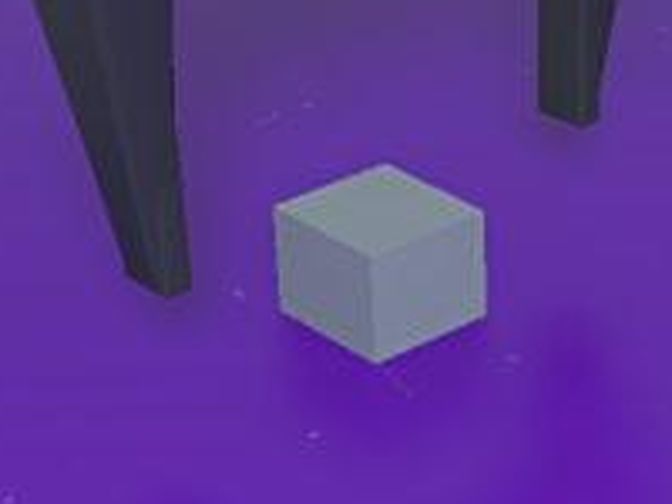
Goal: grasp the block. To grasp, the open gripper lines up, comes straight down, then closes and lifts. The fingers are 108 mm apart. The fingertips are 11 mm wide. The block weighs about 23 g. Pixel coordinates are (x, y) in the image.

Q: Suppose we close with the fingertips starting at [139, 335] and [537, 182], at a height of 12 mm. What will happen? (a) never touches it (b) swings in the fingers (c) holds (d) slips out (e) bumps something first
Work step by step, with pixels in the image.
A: Way in: clear.
The fingers overlap it by 14 mm from their tips.
Width at the pads: 30 mm
Once gripped, the pads press on it head-on.
Weight: about 23 g
Center of mass: [380, 261], 8 mm horizontally from the middle of where it's gripped
The pads can hold that.
Answer: c
